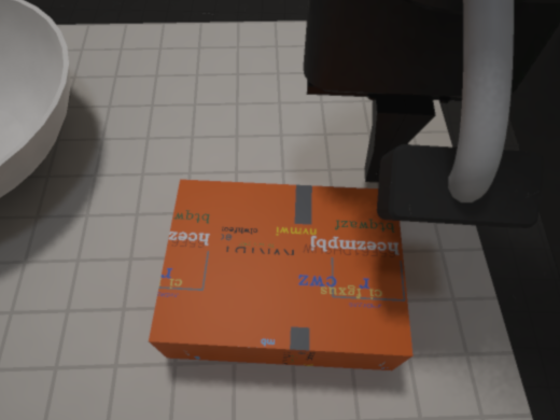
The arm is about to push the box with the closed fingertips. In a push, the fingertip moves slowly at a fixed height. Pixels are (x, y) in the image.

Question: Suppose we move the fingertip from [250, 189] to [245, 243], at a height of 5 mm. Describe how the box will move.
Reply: It slides, and turns counterclockwise by about 10° (seen from above).
